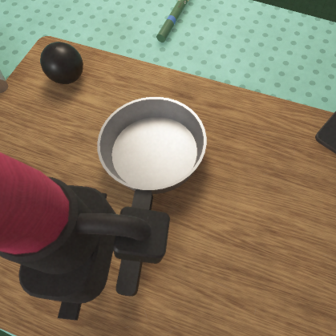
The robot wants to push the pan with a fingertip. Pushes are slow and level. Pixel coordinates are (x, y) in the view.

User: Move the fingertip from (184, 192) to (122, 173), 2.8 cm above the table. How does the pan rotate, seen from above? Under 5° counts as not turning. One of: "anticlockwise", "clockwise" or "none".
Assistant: clockwise
